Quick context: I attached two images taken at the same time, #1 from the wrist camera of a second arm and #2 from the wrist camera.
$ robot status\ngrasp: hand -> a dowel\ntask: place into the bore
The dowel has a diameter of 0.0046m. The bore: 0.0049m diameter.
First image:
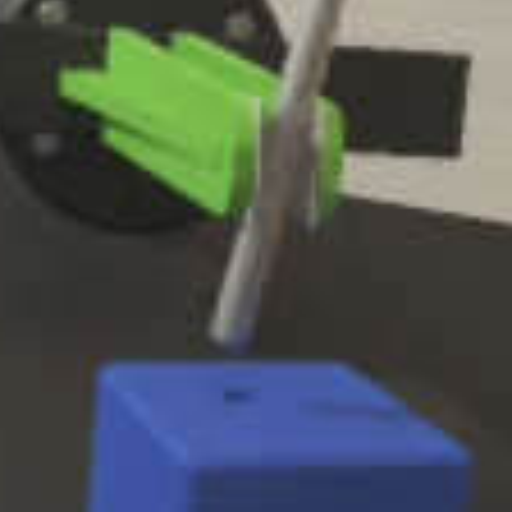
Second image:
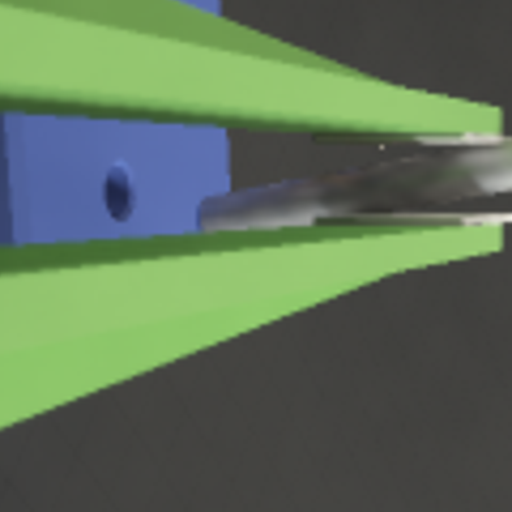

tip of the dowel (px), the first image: (227, 344)
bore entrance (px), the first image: (241, 395)
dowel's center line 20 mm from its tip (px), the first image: (272, 183)
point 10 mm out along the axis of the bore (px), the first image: (248, 315)
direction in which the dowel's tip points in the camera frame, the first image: [-0.26, 0.94, 0.20]
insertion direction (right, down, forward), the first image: [-0.08, 0.98, 0.21]
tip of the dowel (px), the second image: (202, 222)
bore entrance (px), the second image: (120, 191)
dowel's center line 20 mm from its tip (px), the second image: (402, 184)
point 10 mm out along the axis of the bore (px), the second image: (218, 191)
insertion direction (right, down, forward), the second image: [-0.97, 0.00, 0.24]
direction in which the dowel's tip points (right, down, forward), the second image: [-0.96, 0.18, 0.20]
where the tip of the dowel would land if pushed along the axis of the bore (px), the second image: (135, 221)
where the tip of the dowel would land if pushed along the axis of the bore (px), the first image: (222, 400)

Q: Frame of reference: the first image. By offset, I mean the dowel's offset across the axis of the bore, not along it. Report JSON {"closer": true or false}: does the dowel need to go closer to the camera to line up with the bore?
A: {"closer": false}

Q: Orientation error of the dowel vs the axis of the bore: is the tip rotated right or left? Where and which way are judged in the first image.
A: left

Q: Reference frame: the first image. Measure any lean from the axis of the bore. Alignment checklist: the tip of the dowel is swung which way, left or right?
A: left

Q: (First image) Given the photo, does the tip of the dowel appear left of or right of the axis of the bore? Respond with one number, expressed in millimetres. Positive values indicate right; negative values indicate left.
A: -2

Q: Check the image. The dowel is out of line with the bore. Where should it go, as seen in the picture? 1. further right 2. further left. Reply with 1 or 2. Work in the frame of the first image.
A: 1

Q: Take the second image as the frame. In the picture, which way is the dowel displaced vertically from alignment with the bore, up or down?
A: Down

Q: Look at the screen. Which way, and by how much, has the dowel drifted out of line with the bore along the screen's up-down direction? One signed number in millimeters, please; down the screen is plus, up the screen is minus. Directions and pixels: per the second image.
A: +3 mm

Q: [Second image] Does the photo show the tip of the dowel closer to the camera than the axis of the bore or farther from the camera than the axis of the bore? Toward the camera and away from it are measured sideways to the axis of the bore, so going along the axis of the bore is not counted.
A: farther

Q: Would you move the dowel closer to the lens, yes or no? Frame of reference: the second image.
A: Yes
